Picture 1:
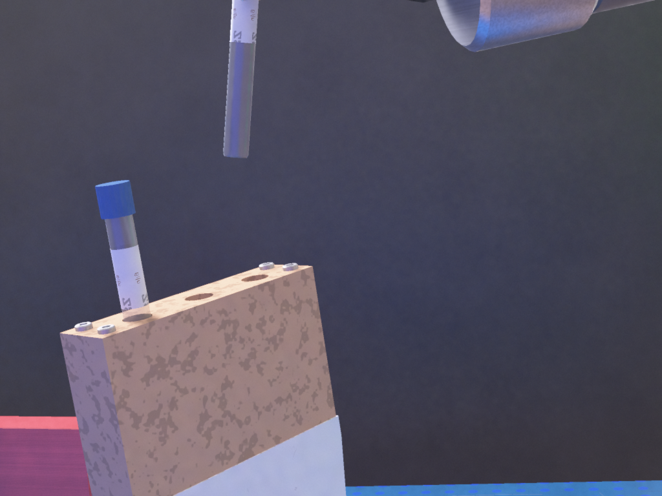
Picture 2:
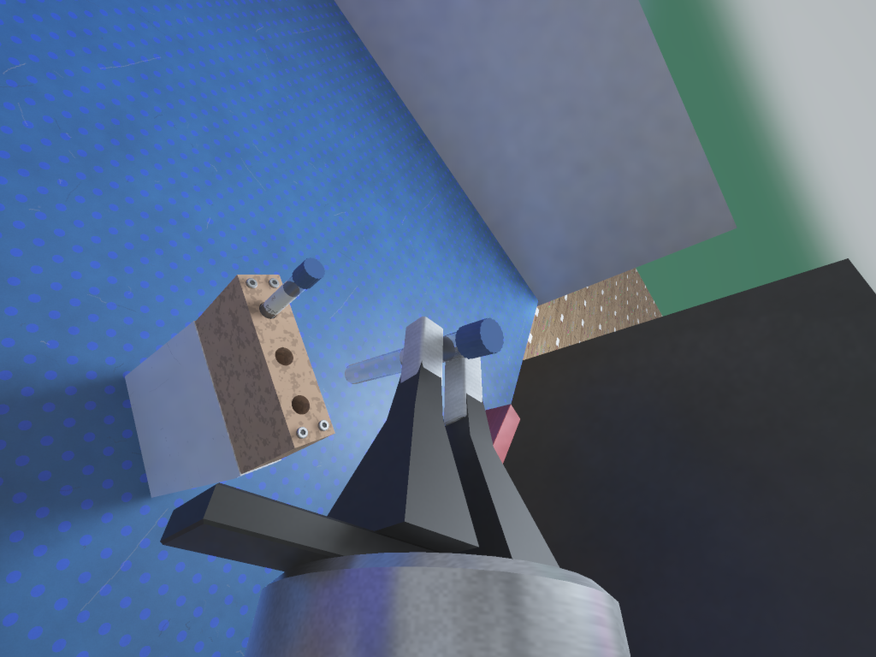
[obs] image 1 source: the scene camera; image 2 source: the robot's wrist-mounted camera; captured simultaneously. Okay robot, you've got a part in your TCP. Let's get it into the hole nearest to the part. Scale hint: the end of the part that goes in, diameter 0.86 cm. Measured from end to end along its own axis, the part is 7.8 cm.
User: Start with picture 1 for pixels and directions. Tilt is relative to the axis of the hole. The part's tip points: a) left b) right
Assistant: a
